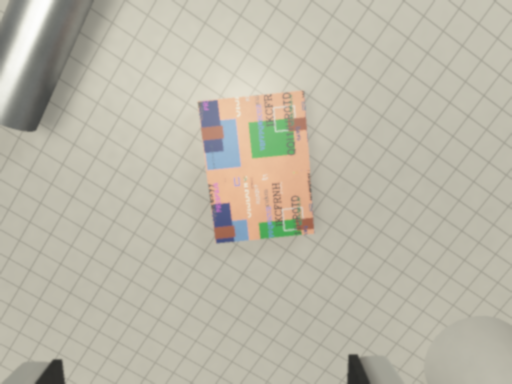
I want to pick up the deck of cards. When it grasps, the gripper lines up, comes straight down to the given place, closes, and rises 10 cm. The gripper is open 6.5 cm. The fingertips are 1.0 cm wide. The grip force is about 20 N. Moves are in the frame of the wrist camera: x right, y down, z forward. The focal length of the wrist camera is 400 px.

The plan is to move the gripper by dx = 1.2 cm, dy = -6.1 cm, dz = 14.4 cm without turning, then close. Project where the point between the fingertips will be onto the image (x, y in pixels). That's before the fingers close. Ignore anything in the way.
[257, 160]

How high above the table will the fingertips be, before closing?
0.7 cm

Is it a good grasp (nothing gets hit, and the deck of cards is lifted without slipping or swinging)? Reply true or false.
true
